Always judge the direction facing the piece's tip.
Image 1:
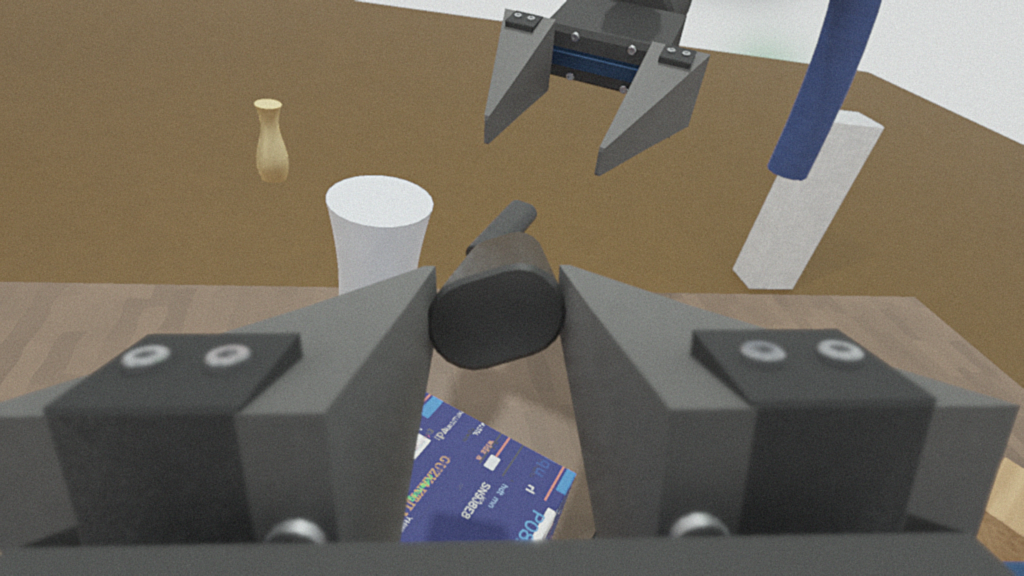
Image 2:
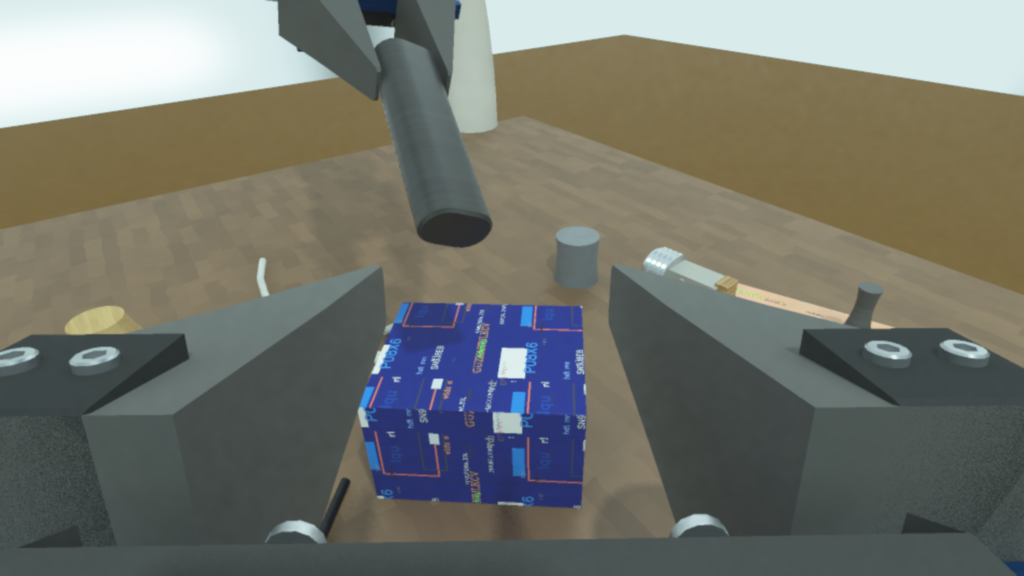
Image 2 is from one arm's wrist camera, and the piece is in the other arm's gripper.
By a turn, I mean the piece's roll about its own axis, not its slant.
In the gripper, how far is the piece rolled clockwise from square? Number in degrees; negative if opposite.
16.9

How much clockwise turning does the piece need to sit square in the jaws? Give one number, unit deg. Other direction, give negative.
-16.9
